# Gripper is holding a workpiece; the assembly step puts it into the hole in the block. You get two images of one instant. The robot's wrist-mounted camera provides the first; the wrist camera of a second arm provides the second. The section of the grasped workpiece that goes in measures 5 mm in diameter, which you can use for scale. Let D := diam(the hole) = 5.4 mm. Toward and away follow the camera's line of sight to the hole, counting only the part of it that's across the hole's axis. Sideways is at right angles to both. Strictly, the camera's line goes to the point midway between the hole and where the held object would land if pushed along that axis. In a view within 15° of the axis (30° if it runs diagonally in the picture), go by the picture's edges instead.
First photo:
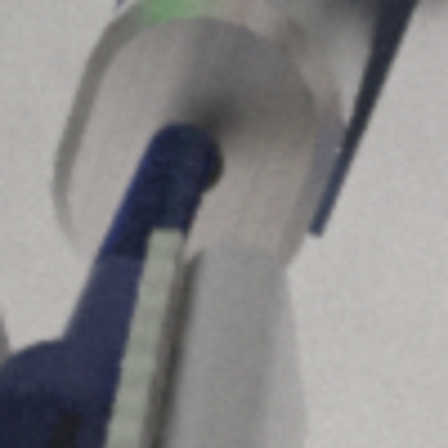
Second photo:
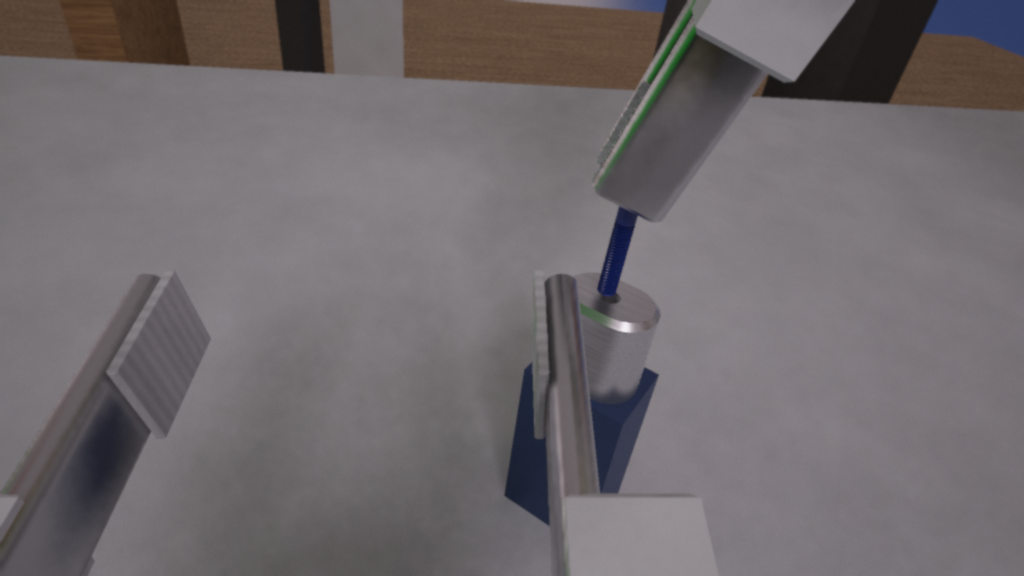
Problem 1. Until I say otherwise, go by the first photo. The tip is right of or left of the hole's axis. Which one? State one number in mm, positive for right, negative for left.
-0.6
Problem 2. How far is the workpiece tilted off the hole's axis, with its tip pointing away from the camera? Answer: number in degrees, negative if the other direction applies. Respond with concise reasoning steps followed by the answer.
Tip at x=182, y=152
30 mm back along its center line: x=91, y=371
If it were straight, that would be at x=77, y=359
The difference has a component of 5.0 px farther from the camera
At about 15.0 px/mm, that's 5.0 / 15.0 = 0.3 mm
Its rear end leans asin(0.3 / 30) = 1° that way, so its tip points closer to the camera
Final answer: -1
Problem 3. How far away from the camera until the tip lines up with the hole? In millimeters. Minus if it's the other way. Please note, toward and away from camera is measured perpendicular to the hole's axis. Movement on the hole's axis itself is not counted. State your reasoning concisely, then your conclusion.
The first photo: tip at x=182, y=152, hole at x=187, y=162
The second photo: tip at x=606, y=290, hole at x=610, y=296
Let g be the gap along the axis, d the offset away from the first photo's camera, and s the offset to the right in the first photo
s ≈ -0.6 mm
In the first photo it looks -0.4 mm out along the axis: 0.44 g + 0.9 d = -0.4
In the second photo it looks 1.2 mm out along the axis: 0.81 g - 0.25 d + 0.54 s = 1.2
Solving: g = 1.5 mm, d = -1.2 mm
Final answer: 1.2
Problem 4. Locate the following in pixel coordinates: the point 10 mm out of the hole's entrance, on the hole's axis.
x=158, y=220
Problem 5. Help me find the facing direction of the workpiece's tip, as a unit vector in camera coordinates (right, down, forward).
[0.00, -0.47, 0.88]
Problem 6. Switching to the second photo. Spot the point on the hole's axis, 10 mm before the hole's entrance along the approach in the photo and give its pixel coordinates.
x=618, y=265
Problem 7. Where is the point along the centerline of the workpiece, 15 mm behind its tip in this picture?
x=620, y=241
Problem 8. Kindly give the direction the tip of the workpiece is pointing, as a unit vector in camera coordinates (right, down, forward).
[-0.13, 0.80, 0.58]
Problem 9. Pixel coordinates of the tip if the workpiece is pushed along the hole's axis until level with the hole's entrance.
x=605, y=295
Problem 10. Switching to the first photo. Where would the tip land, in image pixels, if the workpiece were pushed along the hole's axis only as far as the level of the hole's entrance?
x=186, y=144
